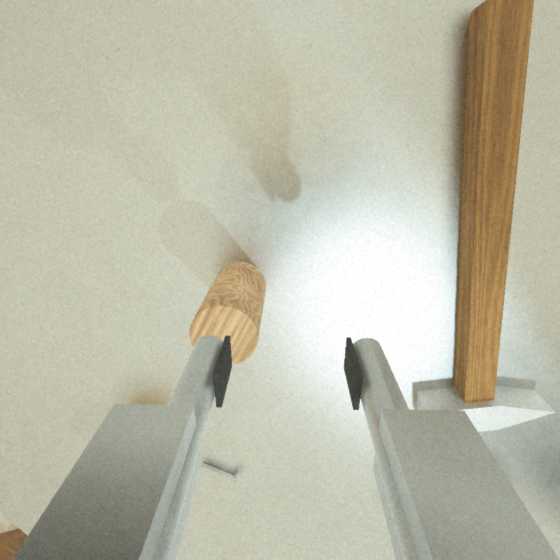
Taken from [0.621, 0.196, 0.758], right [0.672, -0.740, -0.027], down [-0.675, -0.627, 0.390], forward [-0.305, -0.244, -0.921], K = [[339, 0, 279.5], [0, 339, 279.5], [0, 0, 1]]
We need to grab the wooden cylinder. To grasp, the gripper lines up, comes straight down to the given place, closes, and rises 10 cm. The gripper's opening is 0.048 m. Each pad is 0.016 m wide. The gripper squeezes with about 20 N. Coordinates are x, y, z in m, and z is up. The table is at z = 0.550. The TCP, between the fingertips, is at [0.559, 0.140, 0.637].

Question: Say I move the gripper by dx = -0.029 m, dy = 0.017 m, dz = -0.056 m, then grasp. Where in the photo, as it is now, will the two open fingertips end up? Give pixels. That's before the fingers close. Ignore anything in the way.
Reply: [193, 308] and [274, 308]

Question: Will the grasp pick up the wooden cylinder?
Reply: Yes
